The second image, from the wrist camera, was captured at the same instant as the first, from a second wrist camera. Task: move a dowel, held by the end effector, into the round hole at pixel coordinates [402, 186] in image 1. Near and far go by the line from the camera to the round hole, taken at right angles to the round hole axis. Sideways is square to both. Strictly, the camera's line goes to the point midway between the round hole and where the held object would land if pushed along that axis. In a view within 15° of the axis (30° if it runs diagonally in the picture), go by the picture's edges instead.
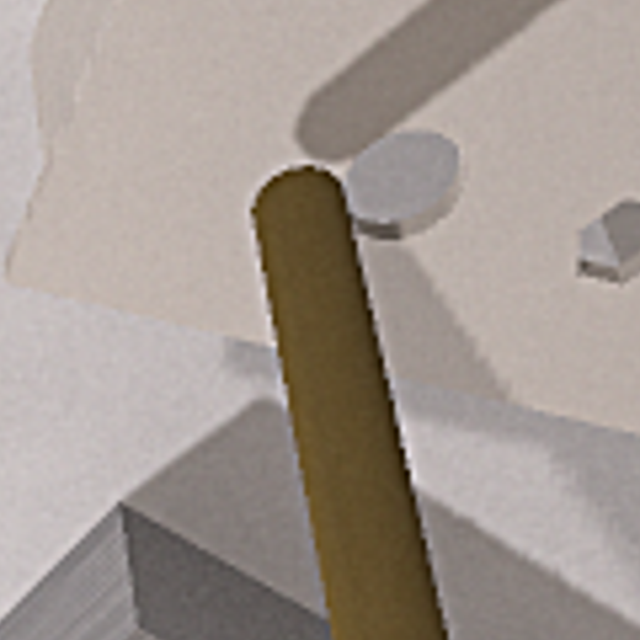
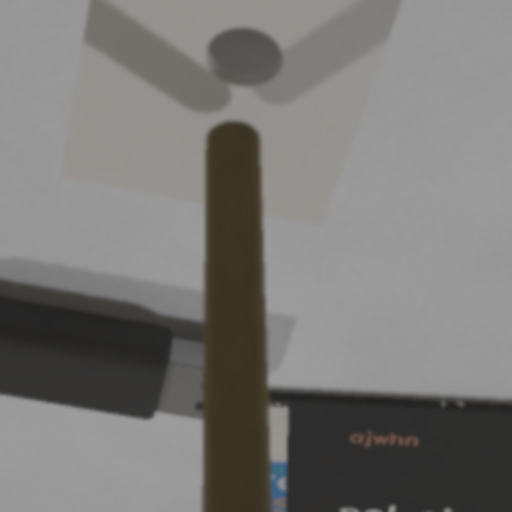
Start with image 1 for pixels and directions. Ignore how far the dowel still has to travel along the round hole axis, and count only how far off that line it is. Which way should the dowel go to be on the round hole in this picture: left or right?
right
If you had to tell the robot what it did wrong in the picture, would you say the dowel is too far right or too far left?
I'd say it's too far left.
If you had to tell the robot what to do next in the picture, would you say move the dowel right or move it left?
I'd say move it right.
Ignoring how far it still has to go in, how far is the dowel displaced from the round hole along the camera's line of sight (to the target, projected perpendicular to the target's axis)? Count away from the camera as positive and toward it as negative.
-4.2 mm
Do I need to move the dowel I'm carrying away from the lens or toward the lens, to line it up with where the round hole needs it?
I need to move it away from the lens.
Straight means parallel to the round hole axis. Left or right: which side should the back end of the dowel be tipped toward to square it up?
Right
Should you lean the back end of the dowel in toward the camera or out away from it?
toward
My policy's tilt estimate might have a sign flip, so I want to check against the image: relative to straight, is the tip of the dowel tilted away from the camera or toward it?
The tip is tilted toward the camera.
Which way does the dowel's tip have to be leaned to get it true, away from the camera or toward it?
Away
